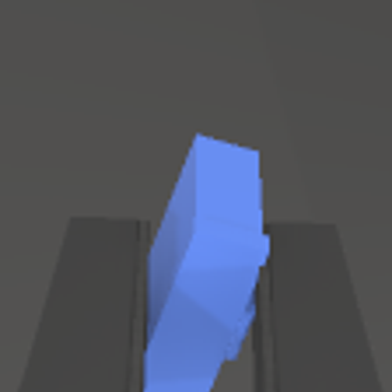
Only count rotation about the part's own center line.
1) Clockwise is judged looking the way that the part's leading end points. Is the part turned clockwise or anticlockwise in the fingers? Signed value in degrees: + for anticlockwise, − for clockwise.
-17
